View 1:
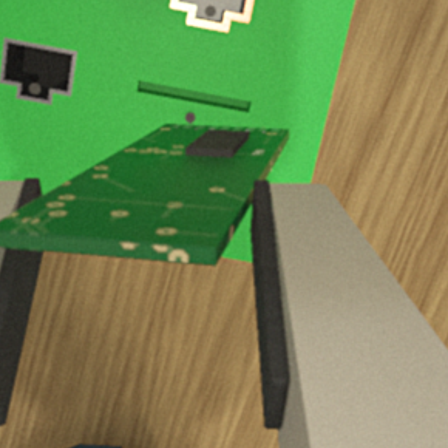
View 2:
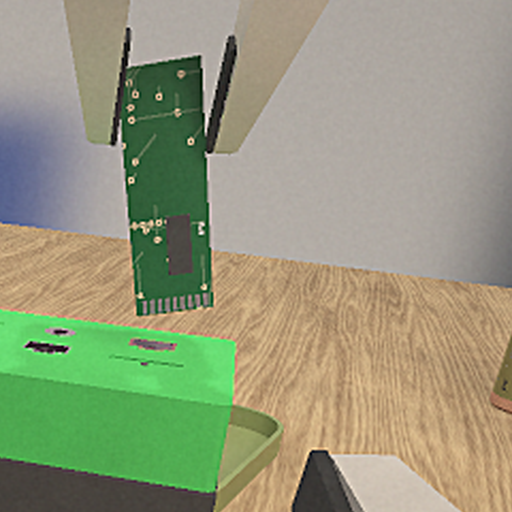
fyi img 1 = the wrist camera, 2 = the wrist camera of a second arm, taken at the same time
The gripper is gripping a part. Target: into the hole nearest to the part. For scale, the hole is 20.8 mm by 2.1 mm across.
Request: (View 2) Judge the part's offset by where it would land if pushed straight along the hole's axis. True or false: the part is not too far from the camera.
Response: True
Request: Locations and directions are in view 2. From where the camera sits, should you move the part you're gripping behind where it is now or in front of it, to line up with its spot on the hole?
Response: Behind
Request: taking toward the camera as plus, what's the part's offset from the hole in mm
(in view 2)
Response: +2.7 mm
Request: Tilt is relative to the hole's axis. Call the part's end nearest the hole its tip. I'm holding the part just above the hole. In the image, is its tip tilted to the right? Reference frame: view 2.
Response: Yes
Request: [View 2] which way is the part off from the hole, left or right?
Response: right
